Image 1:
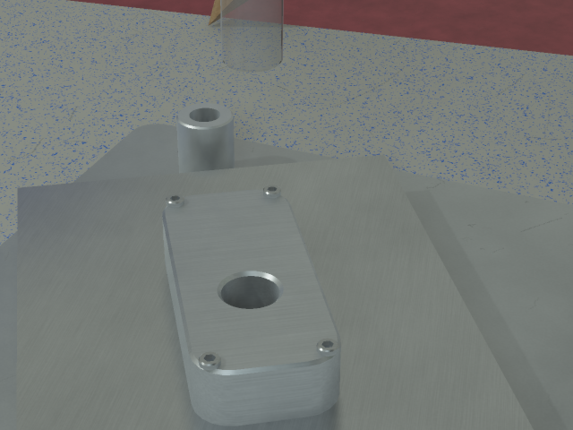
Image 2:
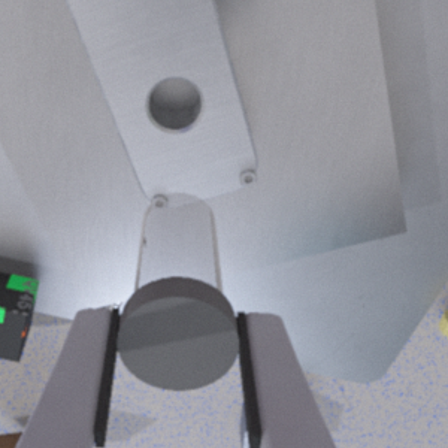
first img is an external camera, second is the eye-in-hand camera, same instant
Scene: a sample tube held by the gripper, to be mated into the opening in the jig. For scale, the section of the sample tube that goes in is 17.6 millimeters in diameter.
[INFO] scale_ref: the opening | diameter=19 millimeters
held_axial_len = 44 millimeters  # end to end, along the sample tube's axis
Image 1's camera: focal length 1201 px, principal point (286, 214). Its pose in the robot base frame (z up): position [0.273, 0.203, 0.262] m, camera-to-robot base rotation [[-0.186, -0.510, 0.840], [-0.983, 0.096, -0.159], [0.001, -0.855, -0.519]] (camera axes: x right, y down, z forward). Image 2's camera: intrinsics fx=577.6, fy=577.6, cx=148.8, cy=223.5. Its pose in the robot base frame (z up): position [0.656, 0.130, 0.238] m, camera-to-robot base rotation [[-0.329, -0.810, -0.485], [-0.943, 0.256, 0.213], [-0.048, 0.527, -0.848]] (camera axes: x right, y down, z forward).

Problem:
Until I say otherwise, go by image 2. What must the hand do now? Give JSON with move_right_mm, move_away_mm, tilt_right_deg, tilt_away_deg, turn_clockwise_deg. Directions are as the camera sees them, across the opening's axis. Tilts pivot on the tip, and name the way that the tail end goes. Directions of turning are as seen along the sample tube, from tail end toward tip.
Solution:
{"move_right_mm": -1.8, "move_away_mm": 0.1, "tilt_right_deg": 0, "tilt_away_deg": 3, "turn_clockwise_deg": 0}
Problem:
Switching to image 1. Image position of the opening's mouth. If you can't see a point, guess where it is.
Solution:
(250, 289)
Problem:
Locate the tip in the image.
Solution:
(252, 61)
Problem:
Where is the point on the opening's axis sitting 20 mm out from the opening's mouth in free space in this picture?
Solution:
(249, 236)
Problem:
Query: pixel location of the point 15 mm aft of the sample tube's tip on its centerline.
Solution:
(251, 11)
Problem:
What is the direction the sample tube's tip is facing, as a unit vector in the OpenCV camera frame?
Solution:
[-0.01, 0.88, 0.48]
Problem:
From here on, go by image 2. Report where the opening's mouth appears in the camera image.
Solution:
(175, 106)
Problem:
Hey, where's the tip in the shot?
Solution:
(178, 223)
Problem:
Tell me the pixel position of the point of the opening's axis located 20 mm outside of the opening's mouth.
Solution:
(174, 127)
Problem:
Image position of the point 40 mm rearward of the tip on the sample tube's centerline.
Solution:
(177, 332)
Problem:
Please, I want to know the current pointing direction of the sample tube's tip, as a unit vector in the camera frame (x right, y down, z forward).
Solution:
[0.05, -0.49, 0.87]
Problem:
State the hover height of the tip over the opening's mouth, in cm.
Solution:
7.95 cm
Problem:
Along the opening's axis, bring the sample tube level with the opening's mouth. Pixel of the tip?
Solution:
(179, 105)
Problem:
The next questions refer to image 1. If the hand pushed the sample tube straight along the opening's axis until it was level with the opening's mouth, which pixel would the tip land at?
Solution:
(255, 289)
